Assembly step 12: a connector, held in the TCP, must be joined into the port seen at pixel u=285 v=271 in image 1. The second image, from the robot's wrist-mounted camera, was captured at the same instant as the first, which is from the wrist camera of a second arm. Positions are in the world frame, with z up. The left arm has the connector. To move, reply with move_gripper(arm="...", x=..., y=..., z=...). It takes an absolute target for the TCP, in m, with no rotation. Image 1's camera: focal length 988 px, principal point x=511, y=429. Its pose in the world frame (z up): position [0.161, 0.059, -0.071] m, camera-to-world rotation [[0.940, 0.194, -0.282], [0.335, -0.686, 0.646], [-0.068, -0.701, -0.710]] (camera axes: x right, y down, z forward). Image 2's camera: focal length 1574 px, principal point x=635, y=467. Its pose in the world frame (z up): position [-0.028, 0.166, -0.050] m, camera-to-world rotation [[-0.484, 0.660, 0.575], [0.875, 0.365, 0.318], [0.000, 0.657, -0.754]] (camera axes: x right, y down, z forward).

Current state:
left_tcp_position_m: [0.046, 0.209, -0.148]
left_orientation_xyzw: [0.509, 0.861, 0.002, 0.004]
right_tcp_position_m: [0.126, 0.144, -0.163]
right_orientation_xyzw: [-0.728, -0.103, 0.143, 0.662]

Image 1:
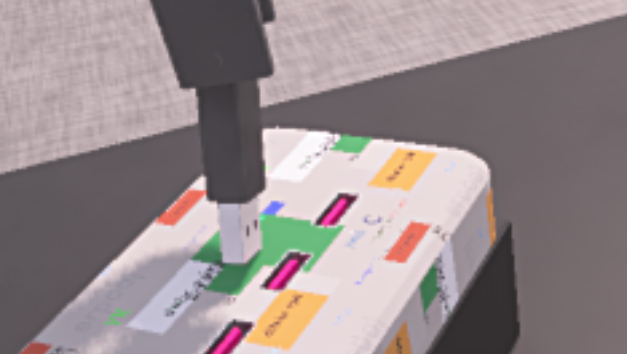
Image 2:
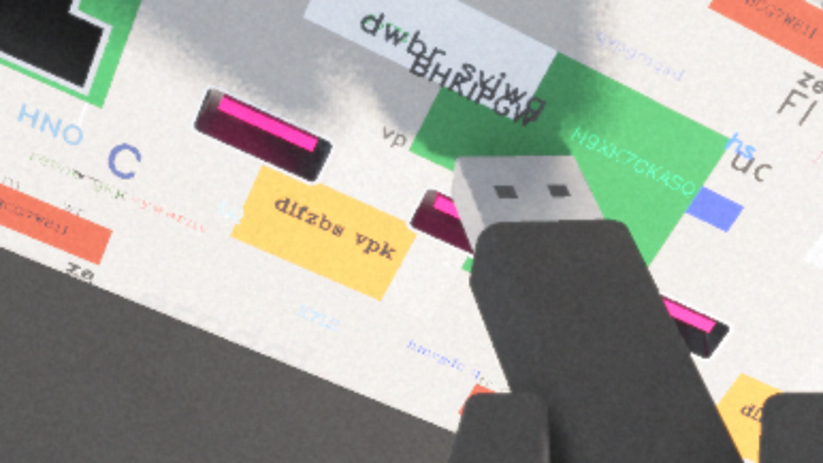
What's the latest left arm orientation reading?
[0.509, 0.861, 0.002, 0.004]

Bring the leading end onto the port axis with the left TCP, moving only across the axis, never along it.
move_gripper(arm="left", x=0.055, y=0.209, z=-0.148)
